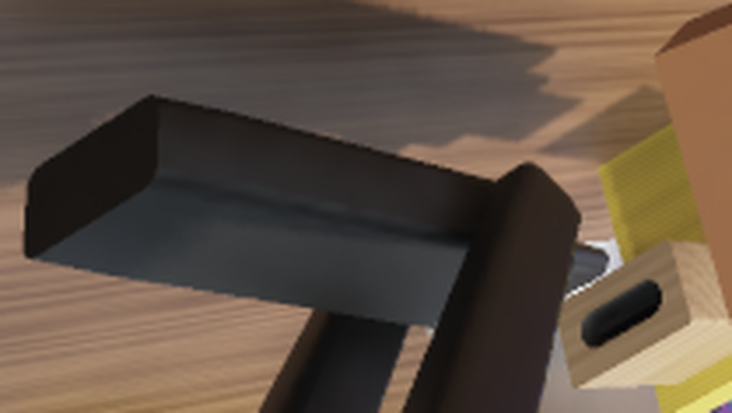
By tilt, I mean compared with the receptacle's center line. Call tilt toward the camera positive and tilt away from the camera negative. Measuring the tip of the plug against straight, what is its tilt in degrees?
+3°
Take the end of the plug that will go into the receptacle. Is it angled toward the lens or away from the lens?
Toward the lens
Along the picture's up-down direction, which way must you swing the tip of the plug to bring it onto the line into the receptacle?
Upward
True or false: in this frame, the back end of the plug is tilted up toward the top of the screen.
True
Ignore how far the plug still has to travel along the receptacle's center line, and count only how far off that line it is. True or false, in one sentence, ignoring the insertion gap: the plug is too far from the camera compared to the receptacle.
True, it is too far from the camera.
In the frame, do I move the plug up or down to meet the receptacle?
down
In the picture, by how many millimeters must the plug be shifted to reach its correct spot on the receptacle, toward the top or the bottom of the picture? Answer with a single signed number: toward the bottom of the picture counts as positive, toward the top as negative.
+2.7 mm
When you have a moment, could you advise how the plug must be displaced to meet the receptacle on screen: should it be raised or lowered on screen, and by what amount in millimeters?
Lowered, 2.7 mm
